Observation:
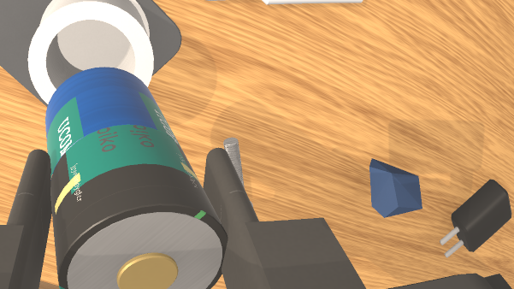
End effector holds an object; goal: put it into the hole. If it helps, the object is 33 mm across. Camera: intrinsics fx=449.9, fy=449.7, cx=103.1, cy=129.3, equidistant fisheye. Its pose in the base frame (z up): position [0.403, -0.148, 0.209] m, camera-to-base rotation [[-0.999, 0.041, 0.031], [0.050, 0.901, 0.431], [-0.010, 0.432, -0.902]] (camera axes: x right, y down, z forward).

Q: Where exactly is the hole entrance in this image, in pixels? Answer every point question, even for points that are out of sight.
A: [90, 63]
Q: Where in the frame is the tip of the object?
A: [101, 118]
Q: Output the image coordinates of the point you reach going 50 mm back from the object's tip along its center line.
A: [135, 234]
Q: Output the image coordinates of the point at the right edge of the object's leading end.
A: [154, 118]
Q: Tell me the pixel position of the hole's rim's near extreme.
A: [93, 19]
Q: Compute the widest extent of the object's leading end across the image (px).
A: 111 px
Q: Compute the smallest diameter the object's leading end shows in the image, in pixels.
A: 96 px
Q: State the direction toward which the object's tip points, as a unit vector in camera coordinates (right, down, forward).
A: [-0.14, -0.49, 0.86]
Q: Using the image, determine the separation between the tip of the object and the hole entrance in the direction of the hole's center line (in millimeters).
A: 40.9 mm
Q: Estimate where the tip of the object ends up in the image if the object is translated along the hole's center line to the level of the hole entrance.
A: [102, 74]
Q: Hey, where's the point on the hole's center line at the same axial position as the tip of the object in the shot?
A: [85, 105]
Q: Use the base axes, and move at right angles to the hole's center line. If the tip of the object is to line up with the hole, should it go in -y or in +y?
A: -y
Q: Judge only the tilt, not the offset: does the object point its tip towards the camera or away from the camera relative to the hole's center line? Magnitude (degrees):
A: towards, 3°
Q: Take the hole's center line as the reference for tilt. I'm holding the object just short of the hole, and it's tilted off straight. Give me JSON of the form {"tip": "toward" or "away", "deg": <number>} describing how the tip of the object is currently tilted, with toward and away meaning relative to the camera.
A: {"tip": "toward", "deg": 3}
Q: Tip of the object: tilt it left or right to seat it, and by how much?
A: Right by 9°
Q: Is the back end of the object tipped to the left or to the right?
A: right
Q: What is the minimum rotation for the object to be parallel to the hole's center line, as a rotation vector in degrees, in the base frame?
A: [5, 9, 0]
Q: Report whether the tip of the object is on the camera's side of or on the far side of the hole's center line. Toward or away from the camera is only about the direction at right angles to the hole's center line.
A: far side
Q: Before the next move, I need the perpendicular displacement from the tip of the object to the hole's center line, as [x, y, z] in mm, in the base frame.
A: [4.4, -4.5, 0.0]
